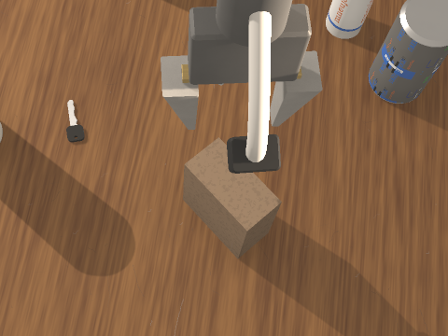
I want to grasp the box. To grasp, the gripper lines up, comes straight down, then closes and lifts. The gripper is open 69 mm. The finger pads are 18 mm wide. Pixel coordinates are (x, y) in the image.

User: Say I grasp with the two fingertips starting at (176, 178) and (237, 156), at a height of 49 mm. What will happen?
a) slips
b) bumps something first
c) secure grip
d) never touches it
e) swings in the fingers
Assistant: c
